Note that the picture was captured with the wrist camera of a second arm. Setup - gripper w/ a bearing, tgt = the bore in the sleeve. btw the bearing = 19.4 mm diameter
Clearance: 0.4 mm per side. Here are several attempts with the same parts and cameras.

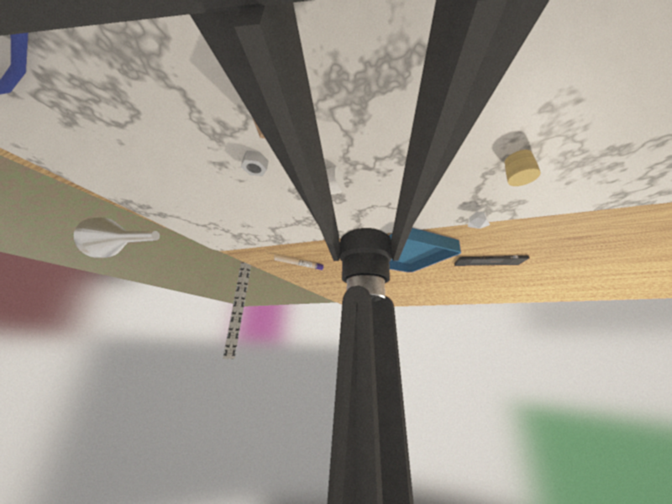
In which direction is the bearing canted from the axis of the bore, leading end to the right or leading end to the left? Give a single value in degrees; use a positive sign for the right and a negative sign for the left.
0

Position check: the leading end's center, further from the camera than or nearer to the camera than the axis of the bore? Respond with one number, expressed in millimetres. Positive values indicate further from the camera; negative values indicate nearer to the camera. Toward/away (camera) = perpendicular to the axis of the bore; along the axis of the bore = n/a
0.0

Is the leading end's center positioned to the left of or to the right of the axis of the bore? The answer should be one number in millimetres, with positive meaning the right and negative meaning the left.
0.0

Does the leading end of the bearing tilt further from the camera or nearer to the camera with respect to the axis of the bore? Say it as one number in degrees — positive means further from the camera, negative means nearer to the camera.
0

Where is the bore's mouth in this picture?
(365, 279)

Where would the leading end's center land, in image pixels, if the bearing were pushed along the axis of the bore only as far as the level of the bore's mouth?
(365, 279)

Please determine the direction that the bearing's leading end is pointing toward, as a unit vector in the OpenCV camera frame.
[0.03, -0.92, 0.38]

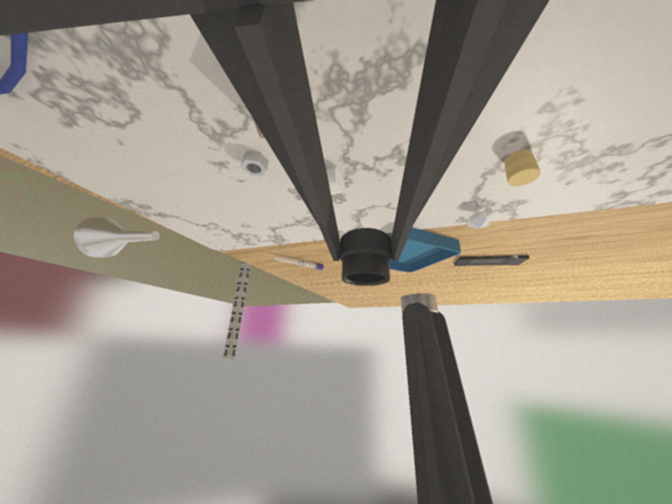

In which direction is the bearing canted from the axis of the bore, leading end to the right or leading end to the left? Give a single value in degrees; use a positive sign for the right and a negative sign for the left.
-1

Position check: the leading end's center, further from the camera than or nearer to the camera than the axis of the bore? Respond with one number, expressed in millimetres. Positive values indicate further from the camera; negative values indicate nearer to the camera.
21.8

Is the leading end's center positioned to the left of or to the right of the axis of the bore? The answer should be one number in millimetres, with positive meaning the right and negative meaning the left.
27.3

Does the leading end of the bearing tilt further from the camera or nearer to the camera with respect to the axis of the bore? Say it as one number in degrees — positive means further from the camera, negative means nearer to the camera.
0

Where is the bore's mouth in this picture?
(365, 279)

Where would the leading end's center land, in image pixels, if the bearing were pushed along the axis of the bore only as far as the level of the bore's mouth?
(417, 289)

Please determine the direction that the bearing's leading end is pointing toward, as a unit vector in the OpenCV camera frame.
[0.01, -0.92, 0.39]
